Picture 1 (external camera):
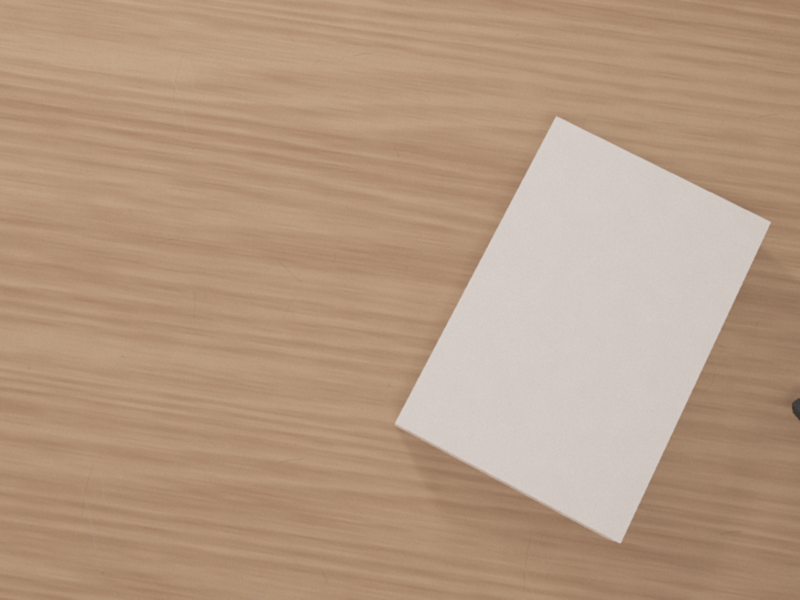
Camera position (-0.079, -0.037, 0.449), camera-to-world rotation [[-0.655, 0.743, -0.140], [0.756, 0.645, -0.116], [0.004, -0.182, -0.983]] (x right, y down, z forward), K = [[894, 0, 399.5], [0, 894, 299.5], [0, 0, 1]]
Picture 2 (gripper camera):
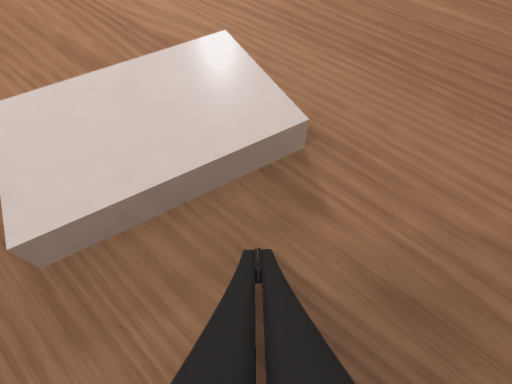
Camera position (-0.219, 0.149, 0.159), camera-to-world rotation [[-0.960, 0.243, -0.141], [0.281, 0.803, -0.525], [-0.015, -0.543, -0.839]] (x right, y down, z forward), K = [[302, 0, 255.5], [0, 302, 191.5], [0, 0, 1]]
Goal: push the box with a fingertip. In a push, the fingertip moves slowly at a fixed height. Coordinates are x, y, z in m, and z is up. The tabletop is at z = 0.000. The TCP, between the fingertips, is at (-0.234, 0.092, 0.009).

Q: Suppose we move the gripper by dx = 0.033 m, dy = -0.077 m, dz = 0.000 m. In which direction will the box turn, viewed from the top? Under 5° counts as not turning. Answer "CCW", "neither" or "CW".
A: neither

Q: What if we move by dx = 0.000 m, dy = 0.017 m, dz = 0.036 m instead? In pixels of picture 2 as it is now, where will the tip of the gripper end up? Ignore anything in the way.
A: (268, 259)

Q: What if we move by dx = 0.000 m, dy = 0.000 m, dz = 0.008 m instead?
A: (257, 248)

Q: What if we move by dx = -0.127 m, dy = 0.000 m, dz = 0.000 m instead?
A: (468, 194)

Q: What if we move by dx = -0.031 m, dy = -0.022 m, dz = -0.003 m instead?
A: (297, 207)
